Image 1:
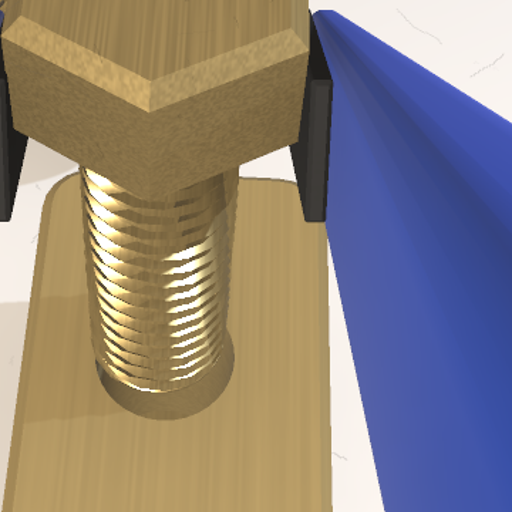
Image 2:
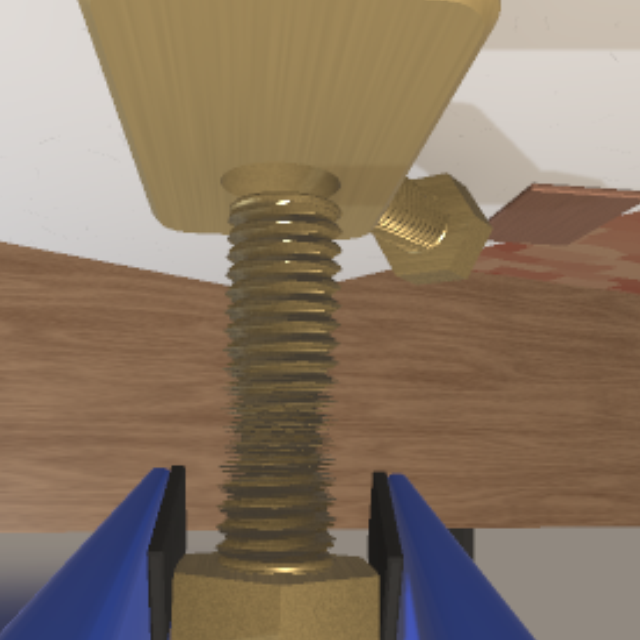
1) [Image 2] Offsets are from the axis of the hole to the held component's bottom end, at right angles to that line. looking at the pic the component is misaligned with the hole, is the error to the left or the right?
to the right

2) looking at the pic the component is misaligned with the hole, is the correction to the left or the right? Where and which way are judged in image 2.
to the left

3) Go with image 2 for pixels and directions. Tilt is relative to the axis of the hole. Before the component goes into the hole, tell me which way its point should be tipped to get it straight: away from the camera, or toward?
Away

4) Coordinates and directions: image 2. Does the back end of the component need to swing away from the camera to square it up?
No

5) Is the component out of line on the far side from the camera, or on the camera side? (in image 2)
On the far side from the camera, 1 mm.

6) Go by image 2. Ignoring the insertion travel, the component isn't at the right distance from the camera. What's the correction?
Bring it closer to the camera.
